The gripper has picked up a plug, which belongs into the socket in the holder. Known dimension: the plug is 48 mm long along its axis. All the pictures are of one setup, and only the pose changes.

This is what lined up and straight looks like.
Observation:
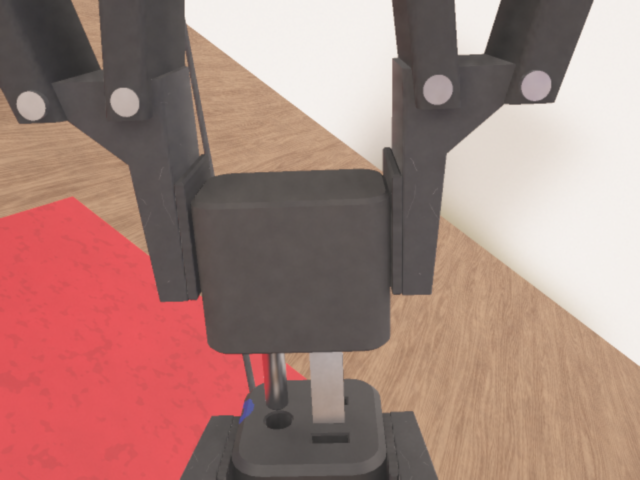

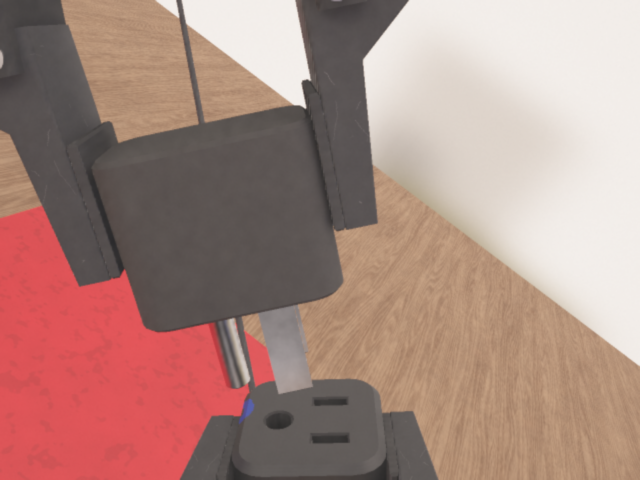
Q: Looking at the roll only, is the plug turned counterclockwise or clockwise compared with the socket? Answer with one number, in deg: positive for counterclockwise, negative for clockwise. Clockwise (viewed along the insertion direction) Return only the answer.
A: +6
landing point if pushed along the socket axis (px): (274, 446)
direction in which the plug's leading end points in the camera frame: [0.19, 0.92, 0.35]

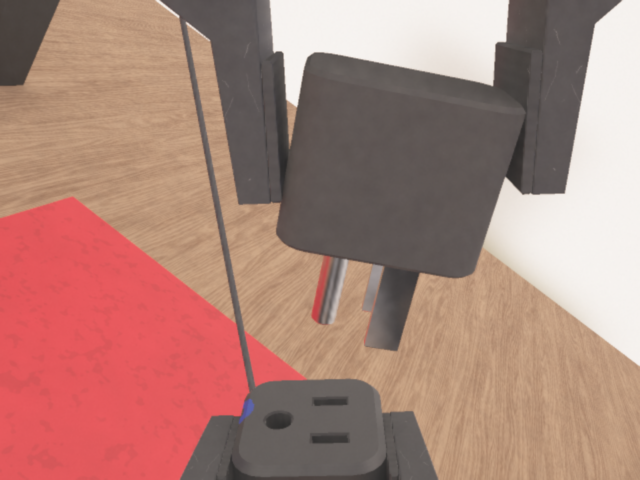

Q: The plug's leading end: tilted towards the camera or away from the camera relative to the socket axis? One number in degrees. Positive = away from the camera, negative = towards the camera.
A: +4

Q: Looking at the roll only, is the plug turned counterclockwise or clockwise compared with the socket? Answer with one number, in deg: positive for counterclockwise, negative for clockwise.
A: 0
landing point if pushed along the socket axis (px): (355, 428)
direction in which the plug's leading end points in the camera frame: [-0.18, 0.89, 0.41]

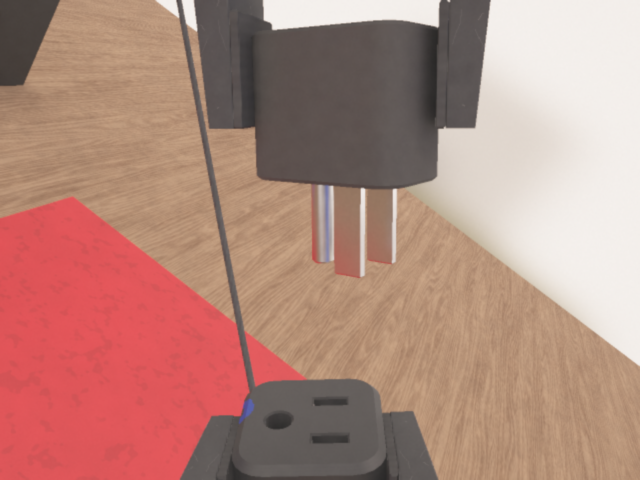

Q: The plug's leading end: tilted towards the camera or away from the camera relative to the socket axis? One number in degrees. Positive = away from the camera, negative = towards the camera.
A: -8

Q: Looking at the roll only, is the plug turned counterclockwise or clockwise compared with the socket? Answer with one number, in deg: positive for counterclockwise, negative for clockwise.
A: -34
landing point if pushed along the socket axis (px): (349, 385)
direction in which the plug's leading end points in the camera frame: [0.01, 0.98, 0.22]

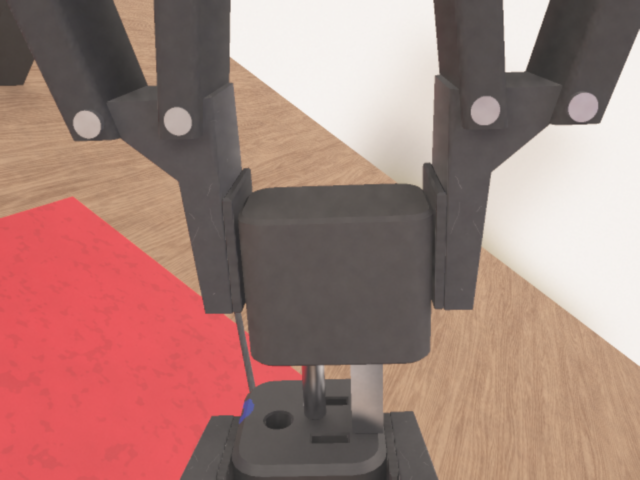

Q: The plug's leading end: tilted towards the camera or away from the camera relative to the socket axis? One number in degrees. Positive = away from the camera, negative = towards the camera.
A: 0

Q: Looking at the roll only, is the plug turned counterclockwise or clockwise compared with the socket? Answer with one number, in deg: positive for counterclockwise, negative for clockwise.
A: 0
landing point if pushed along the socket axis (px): (342, 414)
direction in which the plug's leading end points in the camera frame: [0.04, 0.94, 0.35]

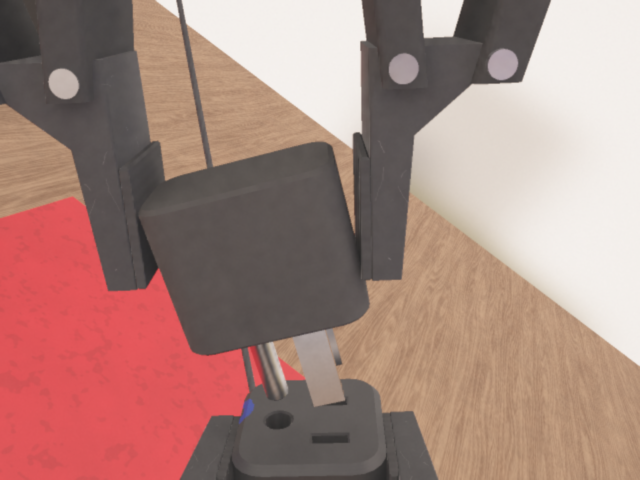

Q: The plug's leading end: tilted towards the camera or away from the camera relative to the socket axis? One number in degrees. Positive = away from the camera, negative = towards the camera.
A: +1

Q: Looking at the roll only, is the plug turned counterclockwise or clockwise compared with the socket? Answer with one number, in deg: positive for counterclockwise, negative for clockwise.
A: +2
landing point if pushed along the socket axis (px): (307, 420)
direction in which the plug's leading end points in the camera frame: [0.25, 0.90, 0.37]

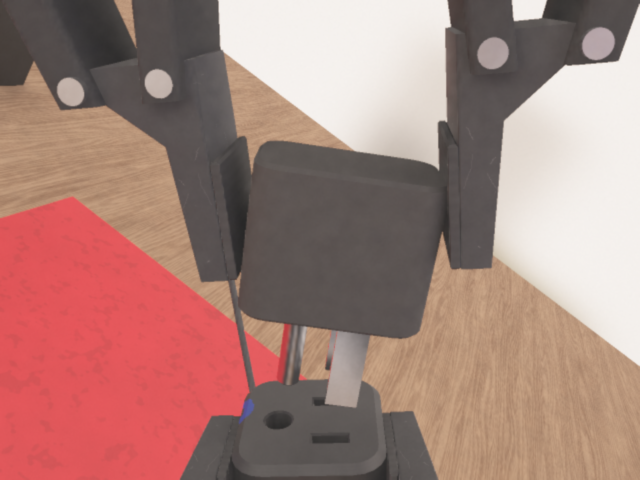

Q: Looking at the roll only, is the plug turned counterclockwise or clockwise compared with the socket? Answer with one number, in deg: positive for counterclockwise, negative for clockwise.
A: +1
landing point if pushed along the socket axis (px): (317, 416)
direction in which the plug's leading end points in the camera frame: [-0.15, 0.93, 0.34]

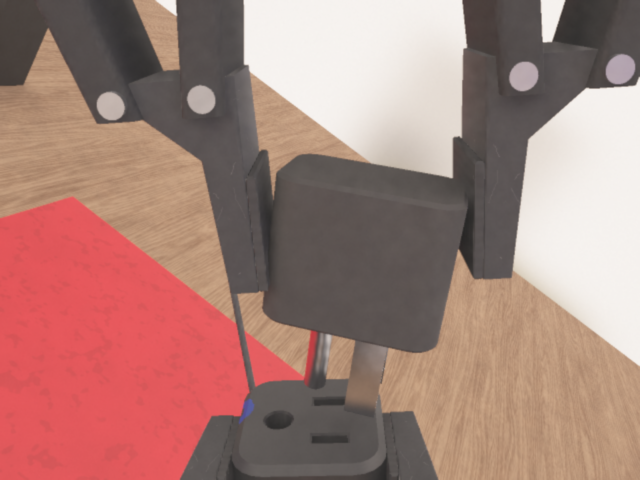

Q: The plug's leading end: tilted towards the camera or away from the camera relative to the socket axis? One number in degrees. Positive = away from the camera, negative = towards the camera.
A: +1

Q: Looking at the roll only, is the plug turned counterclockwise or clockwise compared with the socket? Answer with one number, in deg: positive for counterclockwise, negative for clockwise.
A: -11
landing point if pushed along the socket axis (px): (341, 407)
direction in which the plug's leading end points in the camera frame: [-0.12, 0.93, 0.35]
